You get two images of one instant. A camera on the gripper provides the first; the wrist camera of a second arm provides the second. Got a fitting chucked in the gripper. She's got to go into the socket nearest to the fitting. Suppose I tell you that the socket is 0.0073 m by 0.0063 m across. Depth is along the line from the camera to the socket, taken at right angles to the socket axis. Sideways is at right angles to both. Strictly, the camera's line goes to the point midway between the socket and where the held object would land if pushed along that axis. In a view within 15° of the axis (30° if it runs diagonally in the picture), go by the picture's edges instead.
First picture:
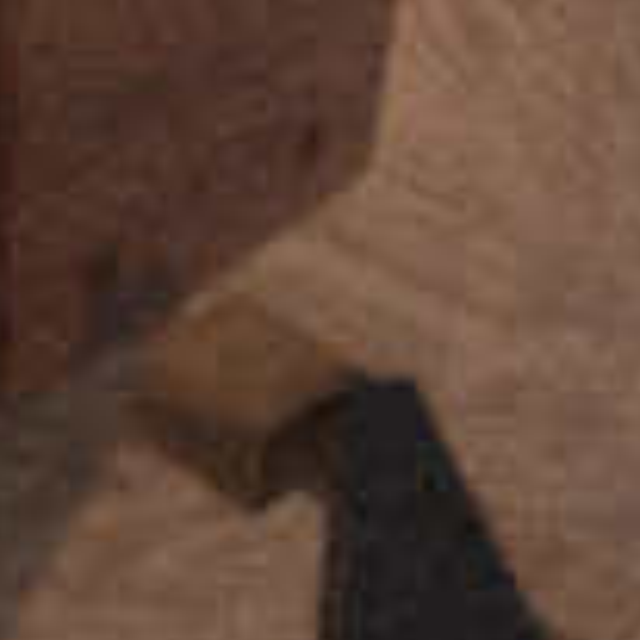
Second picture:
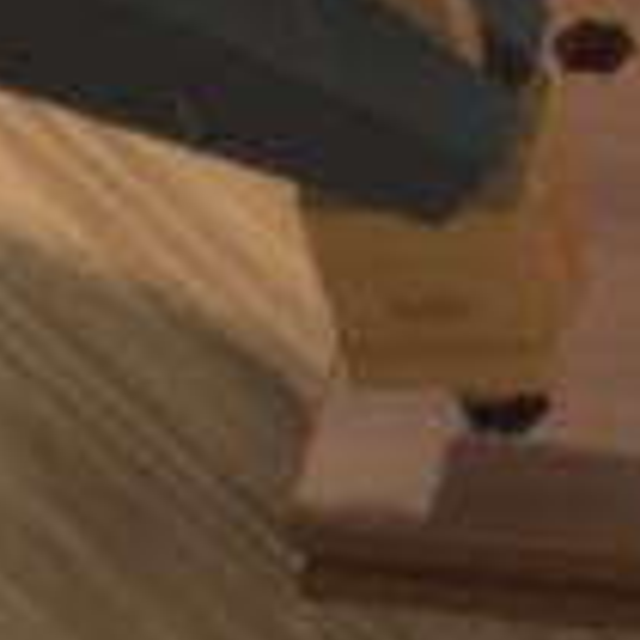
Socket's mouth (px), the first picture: (100, 277)
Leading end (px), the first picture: (149, 334)
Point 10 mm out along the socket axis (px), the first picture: (173, 318)
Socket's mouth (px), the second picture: (505, 401)
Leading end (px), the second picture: (486, 371)
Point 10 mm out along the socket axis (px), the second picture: (495, 303)
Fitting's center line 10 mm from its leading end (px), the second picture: (459, 271)
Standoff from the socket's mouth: 7.2 mm
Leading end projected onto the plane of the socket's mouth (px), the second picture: (494, 441)
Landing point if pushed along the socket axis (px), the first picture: (98, 304)
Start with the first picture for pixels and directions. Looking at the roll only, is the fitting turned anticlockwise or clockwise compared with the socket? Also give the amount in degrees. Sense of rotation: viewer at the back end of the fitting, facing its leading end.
0°
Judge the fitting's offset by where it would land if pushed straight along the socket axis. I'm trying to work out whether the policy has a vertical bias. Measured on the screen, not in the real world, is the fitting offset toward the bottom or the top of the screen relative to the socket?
Bottom
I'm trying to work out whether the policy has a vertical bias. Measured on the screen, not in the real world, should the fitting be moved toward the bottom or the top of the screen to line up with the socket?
Top
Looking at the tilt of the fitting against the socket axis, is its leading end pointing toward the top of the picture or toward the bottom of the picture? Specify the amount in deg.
Up, 5°
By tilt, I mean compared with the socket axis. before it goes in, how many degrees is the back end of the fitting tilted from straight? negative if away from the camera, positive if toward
+3°
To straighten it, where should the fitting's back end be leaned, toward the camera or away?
It should be leaned away from the camera.
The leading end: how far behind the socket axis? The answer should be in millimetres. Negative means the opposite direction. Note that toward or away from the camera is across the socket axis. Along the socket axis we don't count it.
2.8
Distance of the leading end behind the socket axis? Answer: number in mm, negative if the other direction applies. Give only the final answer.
2.8
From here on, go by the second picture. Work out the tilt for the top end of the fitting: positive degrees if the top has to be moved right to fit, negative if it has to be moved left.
+6°
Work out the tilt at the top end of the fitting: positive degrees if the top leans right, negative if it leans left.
-6°
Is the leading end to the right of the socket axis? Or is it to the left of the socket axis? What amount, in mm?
Left, 1.1 mm
